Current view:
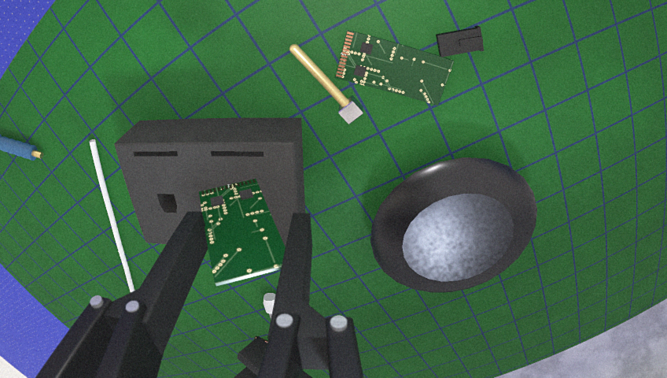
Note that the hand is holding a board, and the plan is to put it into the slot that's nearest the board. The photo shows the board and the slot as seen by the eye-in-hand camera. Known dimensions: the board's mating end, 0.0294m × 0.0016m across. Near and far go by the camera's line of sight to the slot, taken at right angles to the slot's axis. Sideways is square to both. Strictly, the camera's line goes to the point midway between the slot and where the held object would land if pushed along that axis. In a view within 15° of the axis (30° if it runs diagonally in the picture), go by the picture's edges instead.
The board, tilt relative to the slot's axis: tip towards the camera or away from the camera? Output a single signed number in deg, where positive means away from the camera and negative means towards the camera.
13
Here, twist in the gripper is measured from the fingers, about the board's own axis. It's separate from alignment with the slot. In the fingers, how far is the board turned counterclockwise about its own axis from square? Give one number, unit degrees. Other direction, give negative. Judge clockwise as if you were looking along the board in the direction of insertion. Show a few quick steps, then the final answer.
Across its tip, its midline runs from [199, 192] to [255, 179]
Square in the fingers, that would run from [199, 192] to [255, 179]
So it's rolled about 0°
Final answer: 0
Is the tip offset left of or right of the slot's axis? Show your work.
Tip at [227, 186], slot at [236, 153]
Gap along the axis ≈ 28.7 mm
Pushed straight in, it lands at [241, 158]
Its miss has a component of 6.2 px right
Scale that way ≈ 1.77 px/mm
Offset = 6.2 / 1.77 = 3.5 mm
Final answer: right
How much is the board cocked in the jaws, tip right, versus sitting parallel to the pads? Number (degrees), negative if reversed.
-24
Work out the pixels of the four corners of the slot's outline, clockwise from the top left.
[210, 151], [263, 151], [263, 156], [211, 156]
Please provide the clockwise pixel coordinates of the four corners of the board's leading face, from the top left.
[198, 191], [255, 178], [256, 180], [199, 194]
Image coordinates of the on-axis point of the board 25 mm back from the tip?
[235, 214]
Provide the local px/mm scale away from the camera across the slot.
1.5
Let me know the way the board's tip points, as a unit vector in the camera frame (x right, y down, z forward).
[-0.37, -0.50, 0.78]
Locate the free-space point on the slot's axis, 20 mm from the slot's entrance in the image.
[226, 172]
